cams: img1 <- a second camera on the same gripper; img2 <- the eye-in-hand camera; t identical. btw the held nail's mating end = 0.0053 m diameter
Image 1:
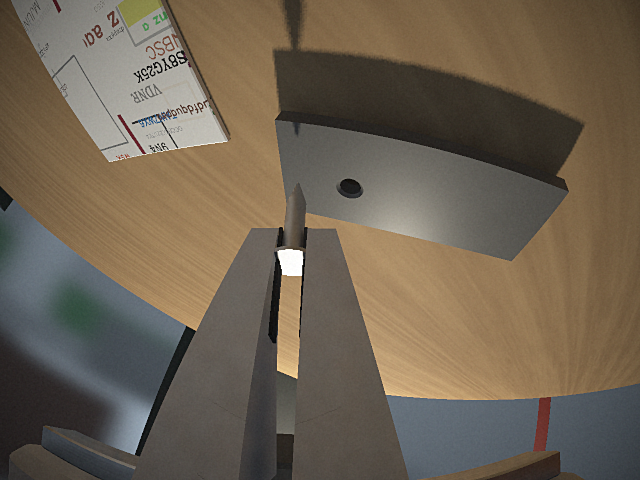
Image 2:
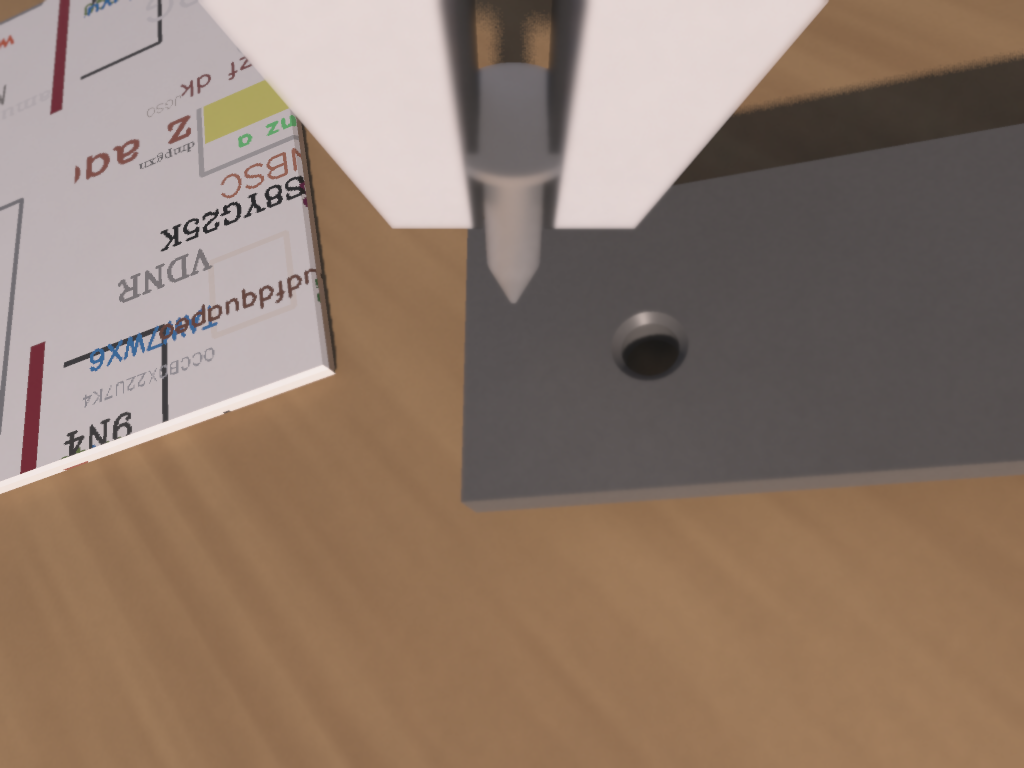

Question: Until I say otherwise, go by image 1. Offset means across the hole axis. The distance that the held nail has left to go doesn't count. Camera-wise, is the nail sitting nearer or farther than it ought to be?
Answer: nearer
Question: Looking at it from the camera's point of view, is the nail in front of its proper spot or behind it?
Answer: front
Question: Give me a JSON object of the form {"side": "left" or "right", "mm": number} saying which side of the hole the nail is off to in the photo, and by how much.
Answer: {"side": "left", "mm": 15}
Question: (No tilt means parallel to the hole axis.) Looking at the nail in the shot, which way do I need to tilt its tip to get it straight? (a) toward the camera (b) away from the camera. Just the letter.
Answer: a
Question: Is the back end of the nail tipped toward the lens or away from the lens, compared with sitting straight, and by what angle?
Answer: Toward the lens, 5.6°
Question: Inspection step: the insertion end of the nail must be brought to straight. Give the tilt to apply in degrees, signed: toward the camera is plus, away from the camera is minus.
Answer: 5.6°
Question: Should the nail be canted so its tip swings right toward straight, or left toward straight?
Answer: Right
